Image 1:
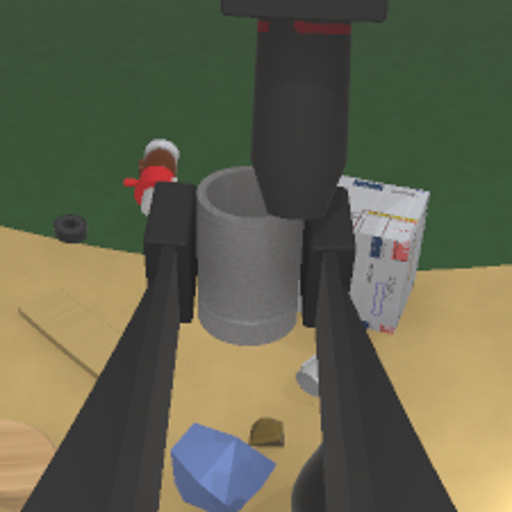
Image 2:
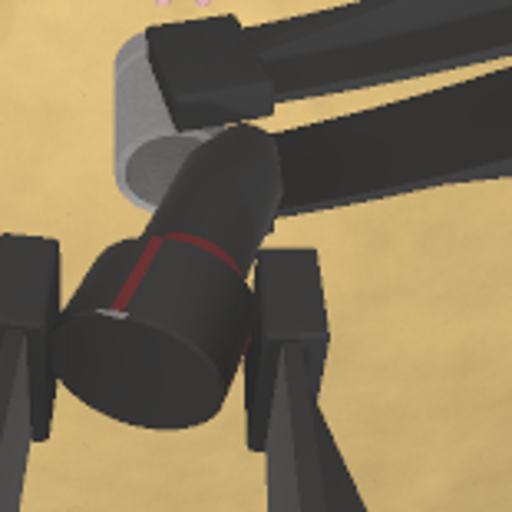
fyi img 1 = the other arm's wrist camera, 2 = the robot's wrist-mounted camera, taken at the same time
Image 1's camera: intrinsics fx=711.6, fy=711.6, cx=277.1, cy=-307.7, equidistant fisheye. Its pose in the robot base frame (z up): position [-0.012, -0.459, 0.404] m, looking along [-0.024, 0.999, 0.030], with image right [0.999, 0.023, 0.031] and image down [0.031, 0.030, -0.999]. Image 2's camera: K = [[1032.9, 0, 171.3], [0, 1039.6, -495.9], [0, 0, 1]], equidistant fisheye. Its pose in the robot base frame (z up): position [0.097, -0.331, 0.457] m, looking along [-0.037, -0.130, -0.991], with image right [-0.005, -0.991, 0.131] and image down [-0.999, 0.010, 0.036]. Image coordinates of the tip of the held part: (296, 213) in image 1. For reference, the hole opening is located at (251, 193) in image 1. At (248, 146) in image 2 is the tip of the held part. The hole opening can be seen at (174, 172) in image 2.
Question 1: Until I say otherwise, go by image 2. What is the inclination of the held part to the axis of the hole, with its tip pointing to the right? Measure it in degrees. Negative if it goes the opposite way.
+22
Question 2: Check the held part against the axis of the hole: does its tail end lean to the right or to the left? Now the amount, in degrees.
22° left
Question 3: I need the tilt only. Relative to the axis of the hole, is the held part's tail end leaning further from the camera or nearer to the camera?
Nearer
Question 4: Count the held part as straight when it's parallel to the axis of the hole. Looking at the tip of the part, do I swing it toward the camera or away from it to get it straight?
Toward
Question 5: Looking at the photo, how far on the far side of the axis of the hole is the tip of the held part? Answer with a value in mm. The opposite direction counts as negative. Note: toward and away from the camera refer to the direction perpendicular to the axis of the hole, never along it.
-6
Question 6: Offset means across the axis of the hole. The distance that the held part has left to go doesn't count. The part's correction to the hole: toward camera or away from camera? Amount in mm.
Away from camera, 6 mm.
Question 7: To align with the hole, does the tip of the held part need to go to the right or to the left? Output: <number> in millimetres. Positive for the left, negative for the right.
+12
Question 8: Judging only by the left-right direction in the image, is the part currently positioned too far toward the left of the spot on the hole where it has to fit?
No
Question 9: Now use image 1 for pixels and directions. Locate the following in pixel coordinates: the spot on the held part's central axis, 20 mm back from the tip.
(301, 101)
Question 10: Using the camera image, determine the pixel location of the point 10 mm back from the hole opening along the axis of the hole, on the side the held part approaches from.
(252, 149)
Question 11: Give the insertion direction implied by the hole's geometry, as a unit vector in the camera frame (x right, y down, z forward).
[-0.03, 0.99, -0.10]
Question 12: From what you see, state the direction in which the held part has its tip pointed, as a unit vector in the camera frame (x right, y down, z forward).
[-0.05, 0.88, -0.47]
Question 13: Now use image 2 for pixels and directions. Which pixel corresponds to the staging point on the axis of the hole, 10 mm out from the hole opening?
(178, 210)
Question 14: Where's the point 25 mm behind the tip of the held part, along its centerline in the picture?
(201, 243)
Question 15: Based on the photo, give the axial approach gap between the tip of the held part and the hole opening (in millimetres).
4
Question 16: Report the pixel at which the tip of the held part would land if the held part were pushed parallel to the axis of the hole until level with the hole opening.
(245, 132)
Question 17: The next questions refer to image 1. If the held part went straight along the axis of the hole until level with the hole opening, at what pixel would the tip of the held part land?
(295, 230)
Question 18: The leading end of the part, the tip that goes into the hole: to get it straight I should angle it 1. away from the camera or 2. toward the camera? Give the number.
1
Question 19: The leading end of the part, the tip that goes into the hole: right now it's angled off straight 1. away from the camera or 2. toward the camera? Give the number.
2
